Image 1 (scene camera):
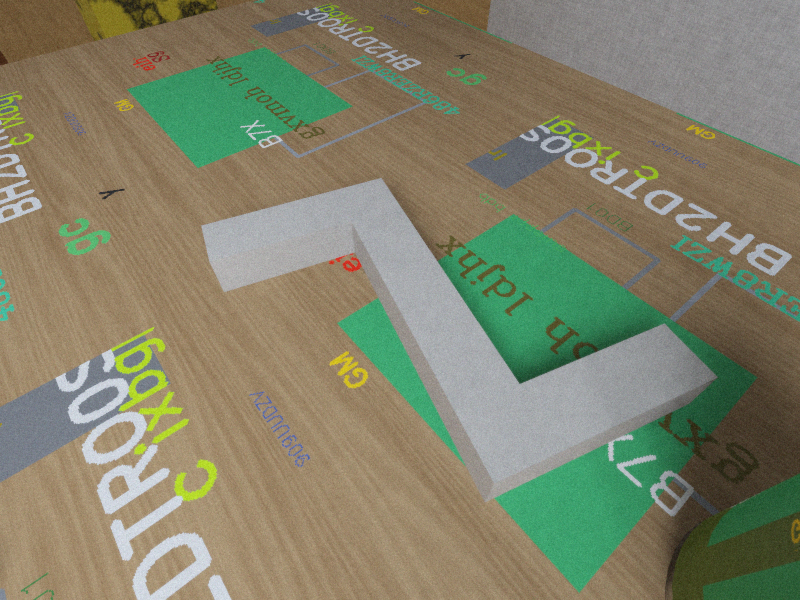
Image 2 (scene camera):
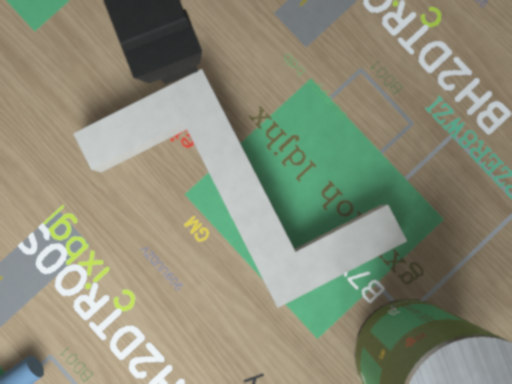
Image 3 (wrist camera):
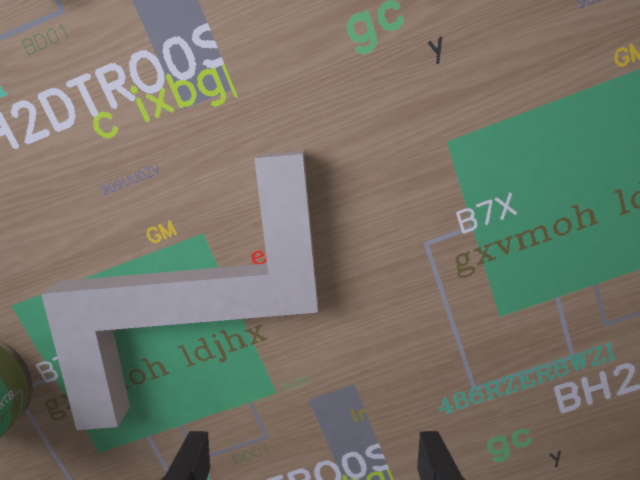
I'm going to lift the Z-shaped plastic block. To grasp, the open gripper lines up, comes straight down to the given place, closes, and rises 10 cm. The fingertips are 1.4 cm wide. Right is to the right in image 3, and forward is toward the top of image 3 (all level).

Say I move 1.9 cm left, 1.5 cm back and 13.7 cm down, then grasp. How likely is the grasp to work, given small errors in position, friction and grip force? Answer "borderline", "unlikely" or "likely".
unlikely

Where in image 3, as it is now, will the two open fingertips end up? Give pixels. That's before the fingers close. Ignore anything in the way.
(228, 313) and (339, 314)

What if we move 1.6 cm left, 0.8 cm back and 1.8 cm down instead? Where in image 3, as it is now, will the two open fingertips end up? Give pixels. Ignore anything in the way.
(176, 433) and (361, 433)
